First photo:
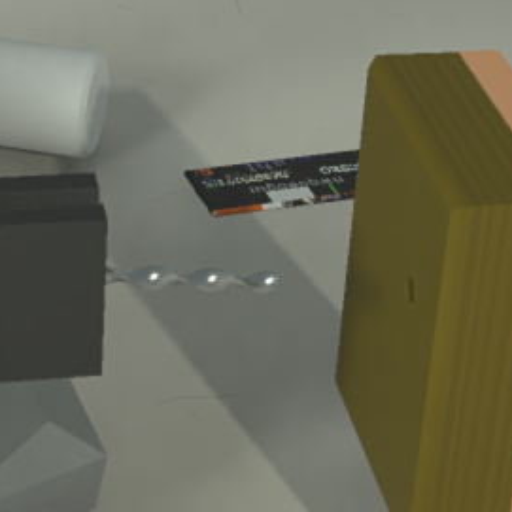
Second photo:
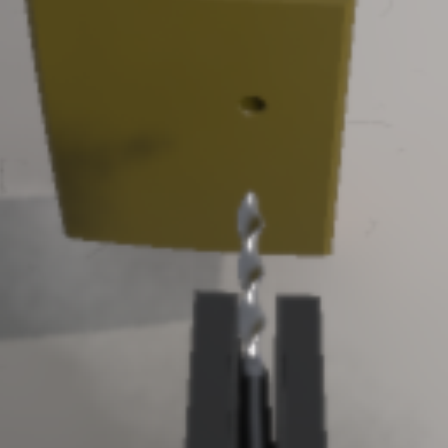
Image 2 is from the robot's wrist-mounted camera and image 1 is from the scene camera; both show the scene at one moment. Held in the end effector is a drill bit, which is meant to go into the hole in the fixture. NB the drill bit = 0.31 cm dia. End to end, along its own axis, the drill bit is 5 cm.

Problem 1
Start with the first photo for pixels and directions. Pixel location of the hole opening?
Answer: [409, 290]

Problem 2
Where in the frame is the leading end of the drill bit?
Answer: [275, 282]

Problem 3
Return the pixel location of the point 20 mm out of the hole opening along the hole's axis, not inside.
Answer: [263, 299]

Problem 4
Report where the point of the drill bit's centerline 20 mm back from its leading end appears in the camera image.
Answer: [126, 276]

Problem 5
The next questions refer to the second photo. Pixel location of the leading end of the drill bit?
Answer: [250, 200]

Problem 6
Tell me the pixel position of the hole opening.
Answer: [252, 105]

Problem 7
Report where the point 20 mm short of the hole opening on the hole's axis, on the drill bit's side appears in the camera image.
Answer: [247, 221]

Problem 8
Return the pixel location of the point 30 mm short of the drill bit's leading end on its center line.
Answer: [254, 401]

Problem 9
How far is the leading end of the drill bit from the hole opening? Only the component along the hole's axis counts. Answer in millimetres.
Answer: 19 mm

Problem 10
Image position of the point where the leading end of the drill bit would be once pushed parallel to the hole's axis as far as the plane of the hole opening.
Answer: [254, 92]

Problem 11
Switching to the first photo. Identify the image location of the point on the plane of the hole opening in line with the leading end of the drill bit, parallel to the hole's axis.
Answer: [412, 274]

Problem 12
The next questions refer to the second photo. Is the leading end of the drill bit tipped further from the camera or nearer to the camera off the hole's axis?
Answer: further

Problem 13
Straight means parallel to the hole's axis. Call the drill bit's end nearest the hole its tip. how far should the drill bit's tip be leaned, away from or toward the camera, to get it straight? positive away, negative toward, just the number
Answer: -8°

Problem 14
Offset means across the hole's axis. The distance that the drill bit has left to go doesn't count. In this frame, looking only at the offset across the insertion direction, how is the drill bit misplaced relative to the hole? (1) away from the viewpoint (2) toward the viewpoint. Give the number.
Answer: 2

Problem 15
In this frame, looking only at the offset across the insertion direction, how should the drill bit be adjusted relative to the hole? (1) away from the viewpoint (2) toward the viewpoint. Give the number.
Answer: 1
